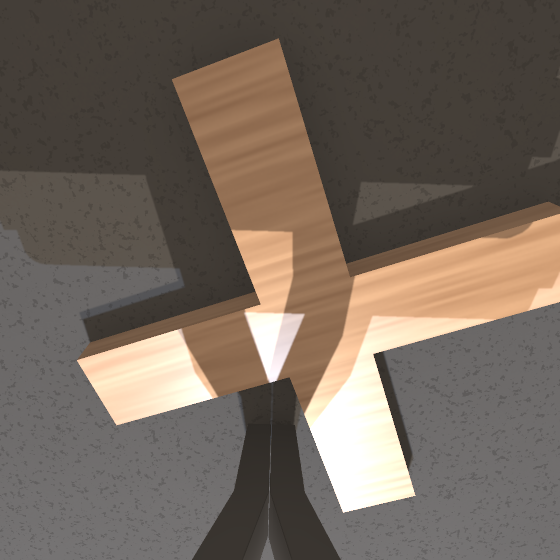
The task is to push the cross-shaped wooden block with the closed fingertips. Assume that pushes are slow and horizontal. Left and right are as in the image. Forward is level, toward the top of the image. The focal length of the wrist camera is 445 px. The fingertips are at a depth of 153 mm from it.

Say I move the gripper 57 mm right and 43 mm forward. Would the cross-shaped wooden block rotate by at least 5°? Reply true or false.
true

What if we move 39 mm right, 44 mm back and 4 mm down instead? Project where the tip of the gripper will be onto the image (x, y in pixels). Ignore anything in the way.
[370, 525]
